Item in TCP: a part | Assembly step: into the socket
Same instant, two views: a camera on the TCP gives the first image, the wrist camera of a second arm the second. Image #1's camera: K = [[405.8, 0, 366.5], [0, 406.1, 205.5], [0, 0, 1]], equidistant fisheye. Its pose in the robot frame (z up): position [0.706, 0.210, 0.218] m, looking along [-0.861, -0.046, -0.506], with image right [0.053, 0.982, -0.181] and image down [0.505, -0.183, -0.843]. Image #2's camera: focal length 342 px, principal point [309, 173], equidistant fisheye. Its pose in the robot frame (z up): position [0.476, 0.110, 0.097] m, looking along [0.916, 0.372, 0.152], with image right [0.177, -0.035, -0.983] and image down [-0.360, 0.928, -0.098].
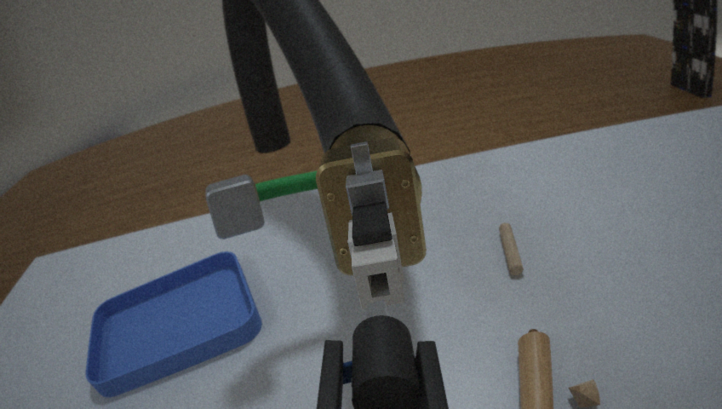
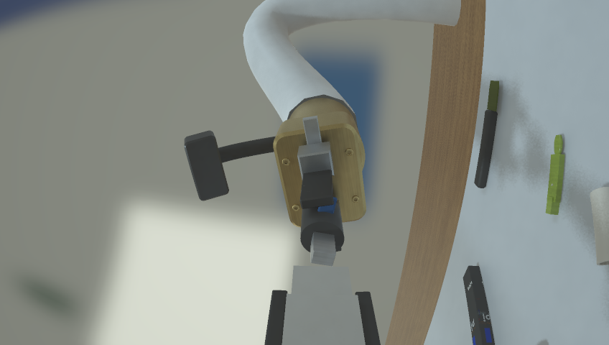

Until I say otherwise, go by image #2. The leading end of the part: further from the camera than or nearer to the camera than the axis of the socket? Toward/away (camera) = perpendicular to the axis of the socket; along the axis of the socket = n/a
nearer
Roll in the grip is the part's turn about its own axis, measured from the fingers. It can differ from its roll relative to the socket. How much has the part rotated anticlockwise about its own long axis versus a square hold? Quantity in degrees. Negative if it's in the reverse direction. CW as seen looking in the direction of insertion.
21.0
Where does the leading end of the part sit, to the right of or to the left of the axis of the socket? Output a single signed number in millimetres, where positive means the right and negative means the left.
2
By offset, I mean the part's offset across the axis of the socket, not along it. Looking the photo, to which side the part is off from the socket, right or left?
Right
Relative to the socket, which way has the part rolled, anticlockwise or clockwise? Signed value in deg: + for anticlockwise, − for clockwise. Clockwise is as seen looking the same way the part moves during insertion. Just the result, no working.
9.5
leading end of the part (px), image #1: [379, 312]
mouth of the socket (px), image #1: [378, 285]
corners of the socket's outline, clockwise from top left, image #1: [367, 275], [386, 272], [390, 294], [372, 297]
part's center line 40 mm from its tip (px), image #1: [386, 390]
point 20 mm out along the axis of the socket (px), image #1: [381, 314]
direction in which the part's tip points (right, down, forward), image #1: [-0.02, -0.36, 0.93]
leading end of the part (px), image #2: [323, 259]
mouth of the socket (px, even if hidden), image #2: [320, 283]
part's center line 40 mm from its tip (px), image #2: [321, 215]
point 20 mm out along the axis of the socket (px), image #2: [319, 255]
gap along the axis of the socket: 16 mm
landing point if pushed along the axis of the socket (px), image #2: [324, 281]
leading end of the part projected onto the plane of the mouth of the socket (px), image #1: [377, 289]
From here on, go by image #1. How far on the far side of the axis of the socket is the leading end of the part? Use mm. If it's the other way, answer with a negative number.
2
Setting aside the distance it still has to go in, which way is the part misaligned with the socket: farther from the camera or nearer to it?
Farther
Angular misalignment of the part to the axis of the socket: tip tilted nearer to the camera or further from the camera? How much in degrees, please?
0.0°
